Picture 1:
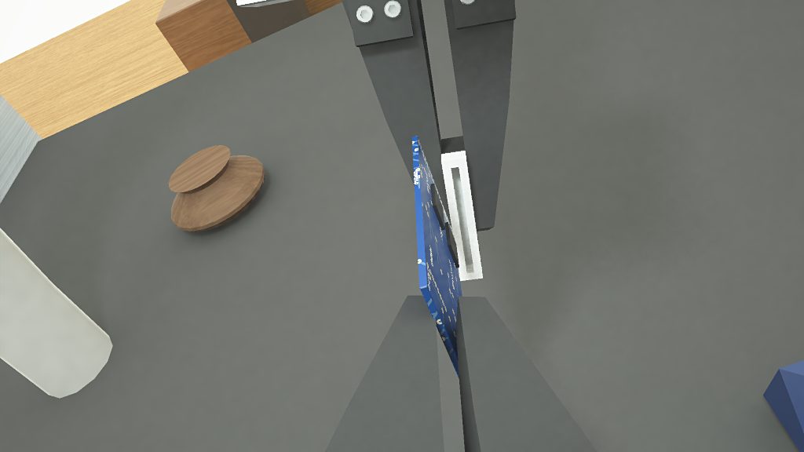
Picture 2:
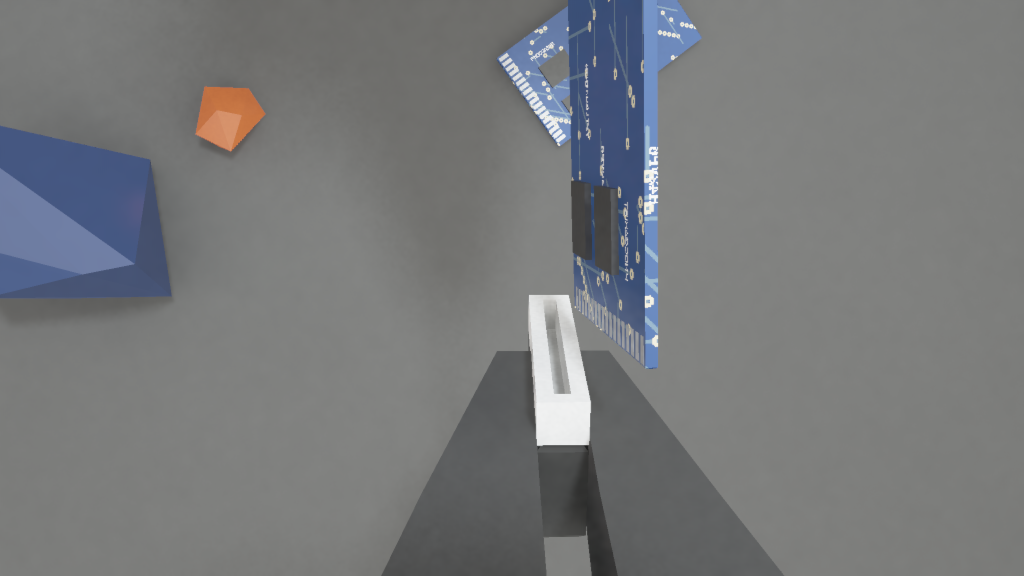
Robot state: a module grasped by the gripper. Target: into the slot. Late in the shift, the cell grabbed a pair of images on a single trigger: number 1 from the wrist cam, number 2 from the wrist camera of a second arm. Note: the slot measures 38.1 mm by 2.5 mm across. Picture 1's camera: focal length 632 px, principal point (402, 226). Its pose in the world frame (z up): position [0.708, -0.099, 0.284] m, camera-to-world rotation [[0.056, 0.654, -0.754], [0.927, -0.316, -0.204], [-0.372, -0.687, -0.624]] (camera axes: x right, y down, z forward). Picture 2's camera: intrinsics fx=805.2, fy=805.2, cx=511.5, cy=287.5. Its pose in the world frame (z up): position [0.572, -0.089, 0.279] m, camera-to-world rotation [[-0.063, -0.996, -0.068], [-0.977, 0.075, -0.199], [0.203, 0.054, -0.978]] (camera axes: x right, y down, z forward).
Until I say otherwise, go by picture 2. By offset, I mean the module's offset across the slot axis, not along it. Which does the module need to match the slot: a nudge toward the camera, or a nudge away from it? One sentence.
It needs a nudge away from the camera.
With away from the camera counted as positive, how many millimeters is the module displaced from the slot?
-15.6 mm
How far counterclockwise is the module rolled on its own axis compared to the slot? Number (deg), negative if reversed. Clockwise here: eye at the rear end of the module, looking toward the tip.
8.9
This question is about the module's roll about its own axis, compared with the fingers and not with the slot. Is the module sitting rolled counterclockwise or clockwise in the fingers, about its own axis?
counterclockwise
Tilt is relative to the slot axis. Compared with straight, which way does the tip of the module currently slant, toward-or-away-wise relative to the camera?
Toward the camera
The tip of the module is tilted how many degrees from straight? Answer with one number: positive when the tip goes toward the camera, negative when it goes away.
+9.2°
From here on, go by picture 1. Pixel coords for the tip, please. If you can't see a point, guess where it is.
(434, 188)
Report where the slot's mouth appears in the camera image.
(463, 222)
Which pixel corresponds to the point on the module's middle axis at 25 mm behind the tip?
(438, 236)
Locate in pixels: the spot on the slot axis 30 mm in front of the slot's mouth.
(466, 267)
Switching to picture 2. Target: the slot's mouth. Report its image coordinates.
(555, 340)
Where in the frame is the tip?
(609, 333)
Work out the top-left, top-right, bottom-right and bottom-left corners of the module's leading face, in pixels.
(574, 308), (583, 307), (657, 368), (645, 369)
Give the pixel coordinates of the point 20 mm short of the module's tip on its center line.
(607, 195)
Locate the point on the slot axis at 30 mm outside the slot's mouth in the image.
(558, 162)
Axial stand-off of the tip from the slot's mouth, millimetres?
8.3 mm
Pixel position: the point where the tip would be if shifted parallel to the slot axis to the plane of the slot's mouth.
(607, 385)
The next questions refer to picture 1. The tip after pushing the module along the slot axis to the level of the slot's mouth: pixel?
(434, 178)
